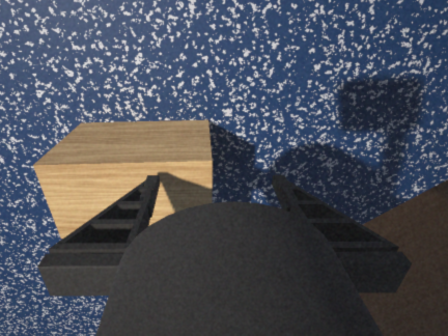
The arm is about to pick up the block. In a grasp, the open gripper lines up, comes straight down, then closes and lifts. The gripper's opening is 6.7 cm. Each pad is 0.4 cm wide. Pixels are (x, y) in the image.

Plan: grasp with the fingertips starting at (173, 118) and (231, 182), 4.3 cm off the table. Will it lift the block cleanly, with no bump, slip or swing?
No.
